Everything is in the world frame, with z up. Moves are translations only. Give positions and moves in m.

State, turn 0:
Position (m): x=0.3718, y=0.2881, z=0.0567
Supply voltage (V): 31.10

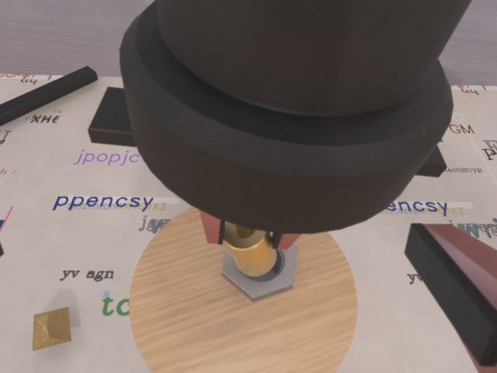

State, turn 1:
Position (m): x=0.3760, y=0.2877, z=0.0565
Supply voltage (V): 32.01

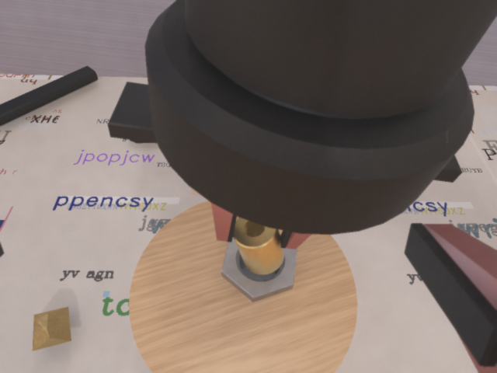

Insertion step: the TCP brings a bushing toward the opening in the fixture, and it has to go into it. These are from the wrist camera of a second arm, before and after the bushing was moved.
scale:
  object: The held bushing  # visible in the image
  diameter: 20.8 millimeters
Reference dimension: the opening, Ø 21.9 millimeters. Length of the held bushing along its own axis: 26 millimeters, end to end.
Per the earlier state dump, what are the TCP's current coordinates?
x=0.3760, y=0.2877, z=0.0565
